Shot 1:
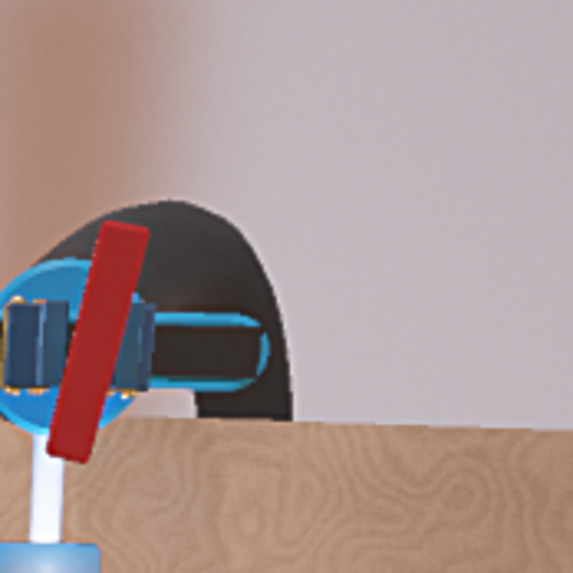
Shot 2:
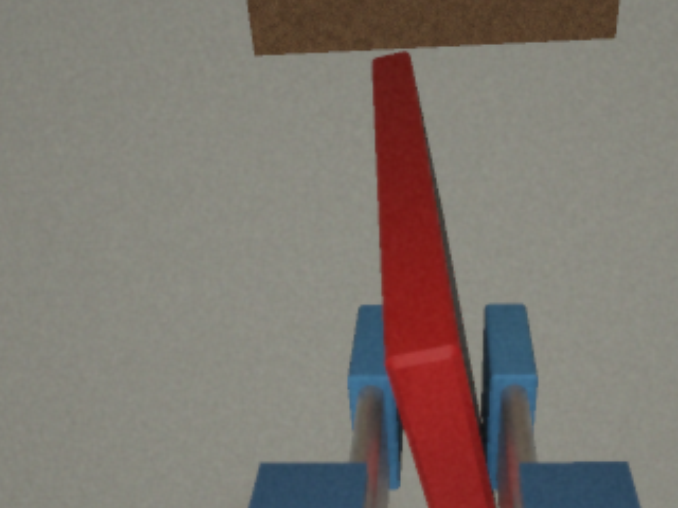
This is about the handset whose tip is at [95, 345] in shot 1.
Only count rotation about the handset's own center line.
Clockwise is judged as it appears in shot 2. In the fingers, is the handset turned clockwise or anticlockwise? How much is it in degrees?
Anticlockwise, 10°
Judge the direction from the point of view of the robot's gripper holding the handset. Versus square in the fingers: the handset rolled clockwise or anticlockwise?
Anticlockwise
